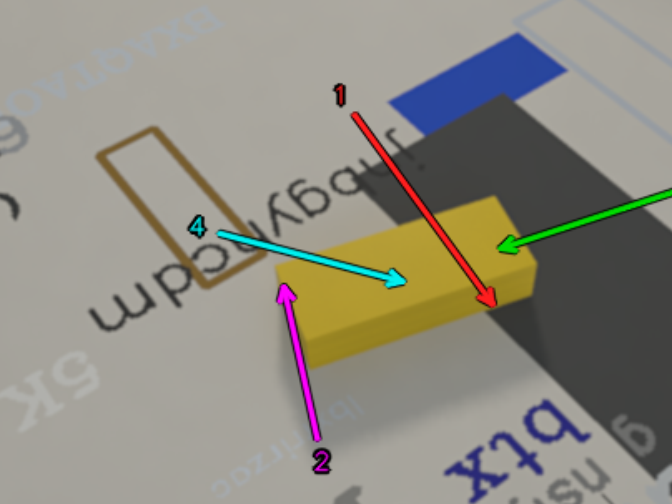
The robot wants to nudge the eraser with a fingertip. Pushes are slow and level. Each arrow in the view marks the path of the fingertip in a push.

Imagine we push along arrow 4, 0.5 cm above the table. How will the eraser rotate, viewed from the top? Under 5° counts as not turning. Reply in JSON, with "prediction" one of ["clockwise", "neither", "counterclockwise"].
{"prediction": "counterclockwise"}
